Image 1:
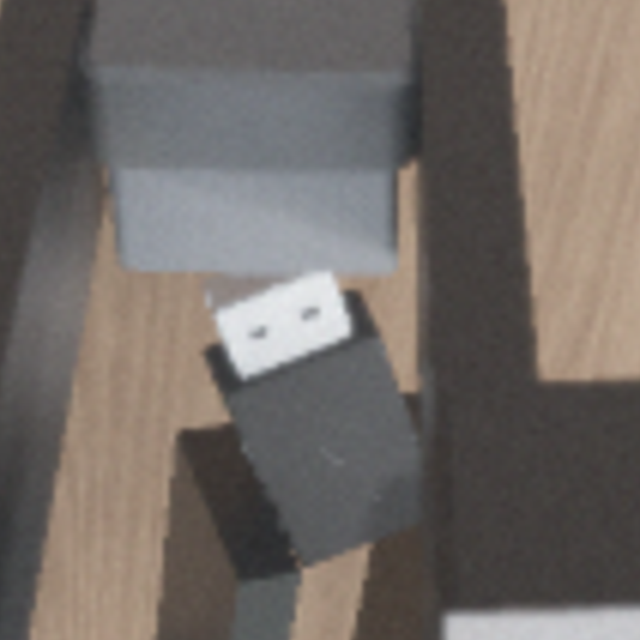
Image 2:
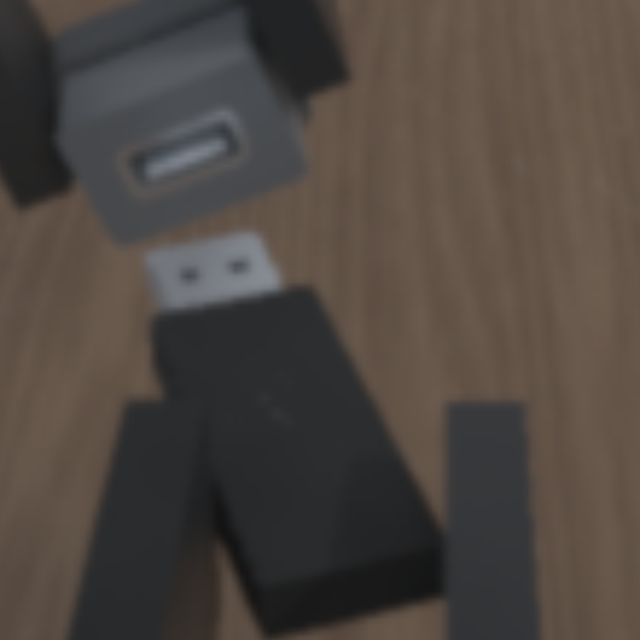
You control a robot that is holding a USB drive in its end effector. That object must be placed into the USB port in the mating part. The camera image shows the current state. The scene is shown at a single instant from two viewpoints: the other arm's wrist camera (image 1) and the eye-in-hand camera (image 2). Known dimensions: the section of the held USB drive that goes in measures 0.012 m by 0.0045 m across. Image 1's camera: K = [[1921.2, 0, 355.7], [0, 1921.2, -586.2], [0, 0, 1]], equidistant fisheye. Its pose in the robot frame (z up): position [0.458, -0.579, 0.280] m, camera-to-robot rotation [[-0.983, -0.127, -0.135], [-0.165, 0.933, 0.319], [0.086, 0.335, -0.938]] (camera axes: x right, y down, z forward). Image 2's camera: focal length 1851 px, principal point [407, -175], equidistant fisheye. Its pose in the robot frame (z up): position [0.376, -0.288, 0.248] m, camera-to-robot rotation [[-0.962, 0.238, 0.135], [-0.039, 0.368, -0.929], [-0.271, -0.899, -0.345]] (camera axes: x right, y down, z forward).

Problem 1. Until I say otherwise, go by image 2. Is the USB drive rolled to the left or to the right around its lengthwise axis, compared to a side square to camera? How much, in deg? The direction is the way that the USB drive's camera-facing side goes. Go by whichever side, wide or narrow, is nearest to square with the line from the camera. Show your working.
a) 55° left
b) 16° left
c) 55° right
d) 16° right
Across its tip, its midline runs from [146, 267] to [256, 246]
Square to the camera, that would run from [149, 279] to [253, 234]
So it's rolled about 16° to the right
Final answer: d
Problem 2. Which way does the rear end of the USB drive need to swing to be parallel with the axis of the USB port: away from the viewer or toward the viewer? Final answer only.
toward
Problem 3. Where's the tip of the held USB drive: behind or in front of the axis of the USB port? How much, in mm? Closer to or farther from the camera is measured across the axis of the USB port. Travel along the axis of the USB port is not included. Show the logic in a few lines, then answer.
Image 2: tip at [201, 257], USB port at [183, 155]
Image 1: tip at [263, 273], USB port at [260, 207]
Let g be the gap along the axis, d the offset away from image 2's camera, and s the offset to the right in image 2
s ≈ 1.5 mm
In image 2 it looks 10.8 mm out along the axis: 0.5 g + 0.87 d - 0.01 s = 10.8
In image 1 it looks 6.5 mm out along the axis: 0.72 g - 0.66 d - 0.21 s = 6.5
Solving: g = 13.7 mm, d = 4.6 mm
Final answer: behind, 4.6 mm
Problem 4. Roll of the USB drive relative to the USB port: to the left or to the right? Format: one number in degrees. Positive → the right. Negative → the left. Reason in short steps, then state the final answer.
Across its tip, its midline runs from [146, 267] to [256, 246]
Matched to the USB port, that would run from [151, 282] to [252, 231]
So it's rolled about 21° to the right
Final answer: 21
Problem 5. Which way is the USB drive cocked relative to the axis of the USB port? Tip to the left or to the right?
left
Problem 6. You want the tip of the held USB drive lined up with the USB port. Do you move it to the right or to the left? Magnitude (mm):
left, 1.5 mm
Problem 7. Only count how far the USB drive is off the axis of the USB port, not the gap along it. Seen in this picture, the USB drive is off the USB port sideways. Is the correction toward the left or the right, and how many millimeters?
Toward the left, 1.5 mm
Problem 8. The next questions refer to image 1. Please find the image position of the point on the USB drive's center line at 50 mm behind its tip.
[360, 515]
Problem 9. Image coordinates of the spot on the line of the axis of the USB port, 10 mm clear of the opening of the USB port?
[264, 283]
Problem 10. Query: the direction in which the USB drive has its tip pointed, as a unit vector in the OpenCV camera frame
[-0.18, -0.86, -0.47]
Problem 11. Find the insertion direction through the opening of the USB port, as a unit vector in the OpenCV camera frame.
[0.00, -0.94, -0.35]
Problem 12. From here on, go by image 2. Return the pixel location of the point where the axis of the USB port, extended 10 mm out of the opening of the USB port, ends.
[185, 202]
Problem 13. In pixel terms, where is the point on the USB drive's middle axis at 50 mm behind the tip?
[352, 586]
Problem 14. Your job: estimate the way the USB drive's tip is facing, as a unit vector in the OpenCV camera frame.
[-0.34, -0.38, 0.86]
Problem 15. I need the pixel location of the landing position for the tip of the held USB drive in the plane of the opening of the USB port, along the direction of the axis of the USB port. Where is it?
[198, 190]
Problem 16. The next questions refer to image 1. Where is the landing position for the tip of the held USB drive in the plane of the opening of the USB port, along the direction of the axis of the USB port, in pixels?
[259, 172]
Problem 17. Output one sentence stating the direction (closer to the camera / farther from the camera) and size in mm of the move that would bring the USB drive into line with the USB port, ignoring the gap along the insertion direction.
Move it 4.8 mm closer to the camera.
